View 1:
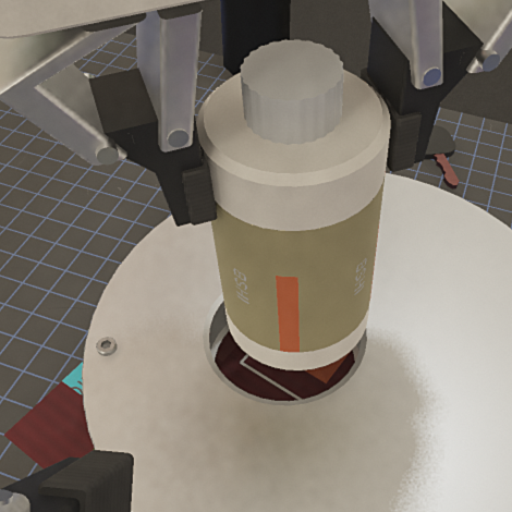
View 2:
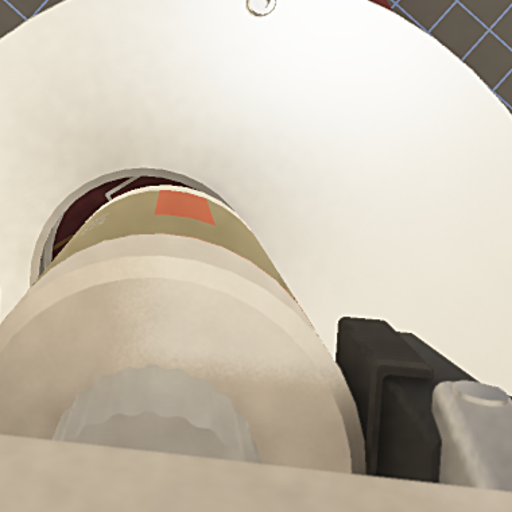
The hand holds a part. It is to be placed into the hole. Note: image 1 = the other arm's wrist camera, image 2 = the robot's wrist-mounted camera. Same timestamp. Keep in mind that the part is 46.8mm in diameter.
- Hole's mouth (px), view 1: (284, 332)
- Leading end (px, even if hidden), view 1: (297, 313)
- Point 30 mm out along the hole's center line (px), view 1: (285, 277)
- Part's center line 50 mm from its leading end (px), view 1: (295, 205)
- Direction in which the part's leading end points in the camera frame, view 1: [0.03, 0.61, 0.79]
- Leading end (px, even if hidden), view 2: (165, 286)
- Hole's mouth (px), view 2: (144, 283)
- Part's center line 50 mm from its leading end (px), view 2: (160, 366)
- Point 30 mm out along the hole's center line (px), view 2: (140, 324)
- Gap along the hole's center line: 6.7 mm
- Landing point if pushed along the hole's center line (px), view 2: (165, 278)
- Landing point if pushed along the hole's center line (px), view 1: (297, 324)

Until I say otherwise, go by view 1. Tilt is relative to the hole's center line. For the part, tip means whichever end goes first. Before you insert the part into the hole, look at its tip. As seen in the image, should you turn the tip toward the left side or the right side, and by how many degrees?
The left side, 2 degrees

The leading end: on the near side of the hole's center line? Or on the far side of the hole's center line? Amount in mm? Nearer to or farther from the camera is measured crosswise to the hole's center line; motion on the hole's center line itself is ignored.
Far side, 3.2 mm

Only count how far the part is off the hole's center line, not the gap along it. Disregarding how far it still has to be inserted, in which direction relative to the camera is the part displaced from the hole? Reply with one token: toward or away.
away

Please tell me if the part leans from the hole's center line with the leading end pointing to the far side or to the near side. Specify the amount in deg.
Near side, 1 deg

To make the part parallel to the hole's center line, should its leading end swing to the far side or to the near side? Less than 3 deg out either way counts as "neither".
neither

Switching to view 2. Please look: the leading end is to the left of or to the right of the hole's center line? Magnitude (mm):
Right, 5.1 mm

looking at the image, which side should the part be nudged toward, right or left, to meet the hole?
left
